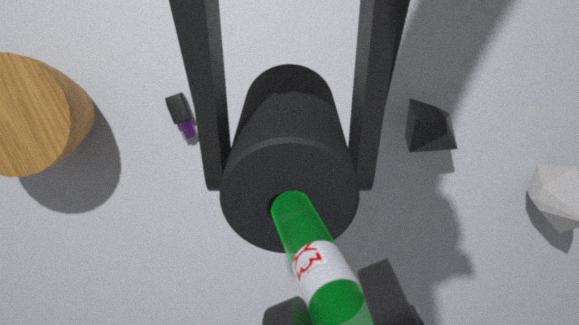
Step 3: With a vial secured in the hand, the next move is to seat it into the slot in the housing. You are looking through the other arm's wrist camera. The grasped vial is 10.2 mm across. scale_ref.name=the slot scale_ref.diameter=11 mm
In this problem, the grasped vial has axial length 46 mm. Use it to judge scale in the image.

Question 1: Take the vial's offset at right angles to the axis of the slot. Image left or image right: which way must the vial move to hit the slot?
Image left

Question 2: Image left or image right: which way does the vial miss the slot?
Image right

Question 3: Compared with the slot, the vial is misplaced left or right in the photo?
Right

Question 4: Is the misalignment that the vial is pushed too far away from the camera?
No

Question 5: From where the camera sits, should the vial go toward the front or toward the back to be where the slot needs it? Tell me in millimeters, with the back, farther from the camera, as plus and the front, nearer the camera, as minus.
+2.7 mm

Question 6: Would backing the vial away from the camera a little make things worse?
No

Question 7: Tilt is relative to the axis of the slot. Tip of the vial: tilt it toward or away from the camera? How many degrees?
Toward, 6°

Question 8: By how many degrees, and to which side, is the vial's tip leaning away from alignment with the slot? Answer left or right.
13 degrees, left

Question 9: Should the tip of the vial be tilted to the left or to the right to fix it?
The tip should be tilted to the right.

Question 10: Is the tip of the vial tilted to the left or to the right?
The tip is tilted to the left.
